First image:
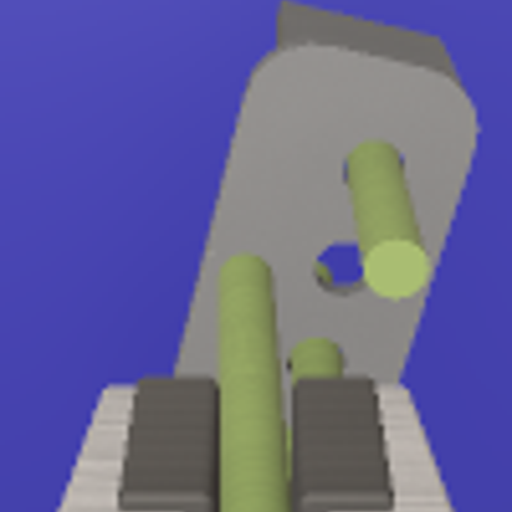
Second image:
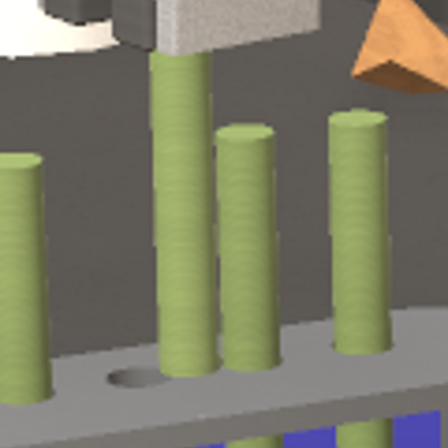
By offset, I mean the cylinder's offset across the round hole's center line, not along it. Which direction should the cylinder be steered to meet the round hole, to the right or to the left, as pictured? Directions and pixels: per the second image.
It should be steered to the left.
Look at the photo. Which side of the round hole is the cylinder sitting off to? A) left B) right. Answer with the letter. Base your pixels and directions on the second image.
B
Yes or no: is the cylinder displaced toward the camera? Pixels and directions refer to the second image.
Yes
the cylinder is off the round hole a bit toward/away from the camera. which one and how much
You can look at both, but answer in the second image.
toward, 11.9 mm
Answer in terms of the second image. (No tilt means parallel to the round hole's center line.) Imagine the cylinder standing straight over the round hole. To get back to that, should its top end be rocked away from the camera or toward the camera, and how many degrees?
Toward the camera, 2 degrees.
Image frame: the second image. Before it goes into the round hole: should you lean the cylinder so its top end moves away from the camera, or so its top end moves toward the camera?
toward
